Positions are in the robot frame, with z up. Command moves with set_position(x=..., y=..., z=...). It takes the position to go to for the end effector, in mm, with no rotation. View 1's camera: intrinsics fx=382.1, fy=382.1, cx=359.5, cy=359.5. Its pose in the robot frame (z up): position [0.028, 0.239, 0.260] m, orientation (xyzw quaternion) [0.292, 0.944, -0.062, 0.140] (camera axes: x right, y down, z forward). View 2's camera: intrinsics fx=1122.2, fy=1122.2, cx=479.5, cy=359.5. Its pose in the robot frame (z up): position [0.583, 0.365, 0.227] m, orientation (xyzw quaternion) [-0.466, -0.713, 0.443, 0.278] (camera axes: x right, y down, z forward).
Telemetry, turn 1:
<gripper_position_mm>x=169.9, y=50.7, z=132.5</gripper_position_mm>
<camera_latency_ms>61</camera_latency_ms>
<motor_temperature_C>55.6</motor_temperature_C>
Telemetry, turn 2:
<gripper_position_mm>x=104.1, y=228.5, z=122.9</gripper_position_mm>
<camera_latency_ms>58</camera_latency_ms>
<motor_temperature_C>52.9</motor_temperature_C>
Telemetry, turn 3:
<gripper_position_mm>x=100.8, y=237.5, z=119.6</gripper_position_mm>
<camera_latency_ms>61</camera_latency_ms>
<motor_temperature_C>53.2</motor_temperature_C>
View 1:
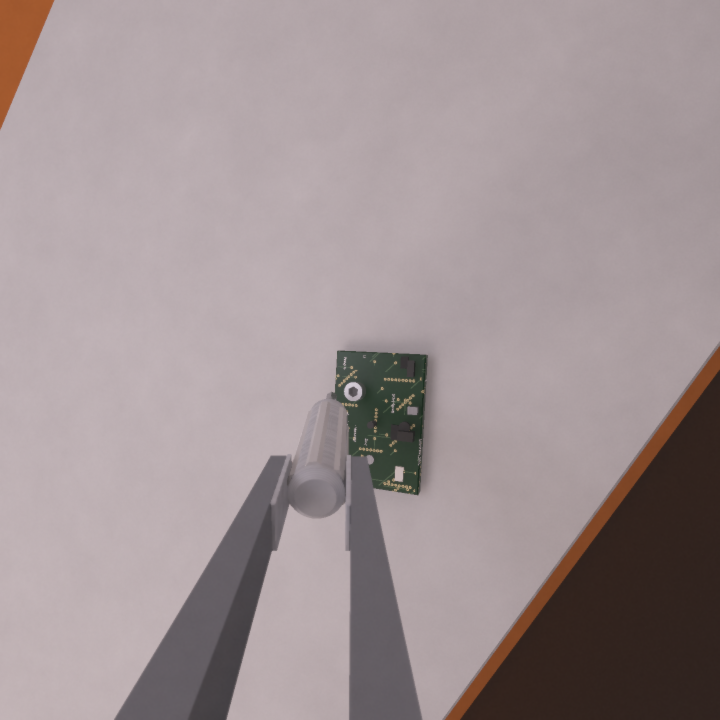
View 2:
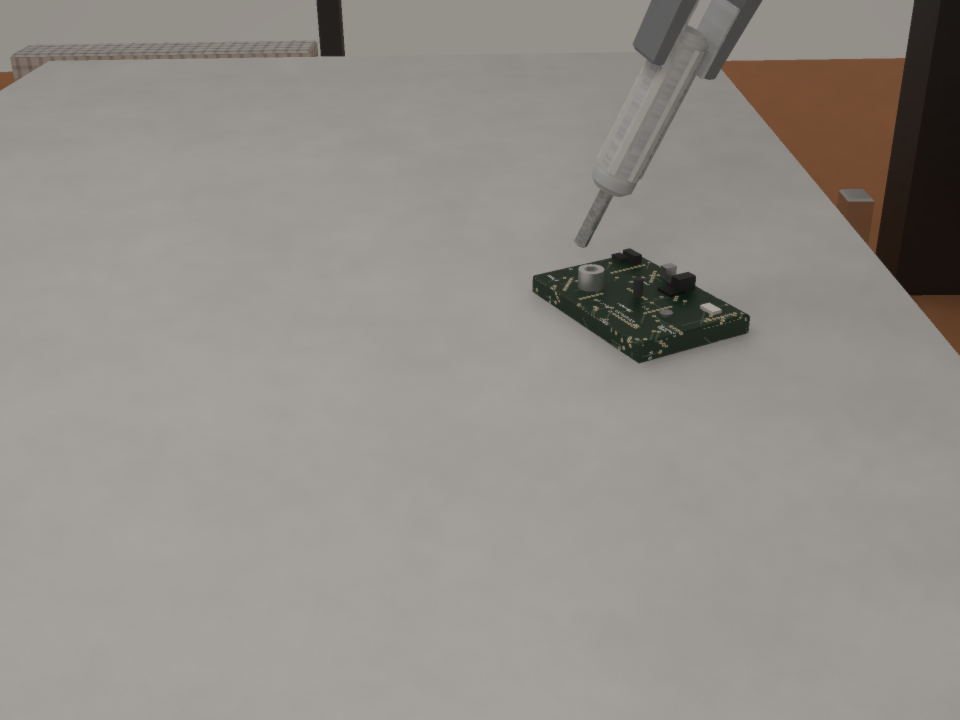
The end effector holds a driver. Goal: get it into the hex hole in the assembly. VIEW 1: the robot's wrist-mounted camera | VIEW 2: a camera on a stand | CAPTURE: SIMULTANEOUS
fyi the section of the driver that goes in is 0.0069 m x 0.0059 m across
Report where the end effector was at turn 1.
x=169.9, y=50.7, z=132.5
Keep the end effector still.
set_position(x=100.8, y=237.5, z=119.6)
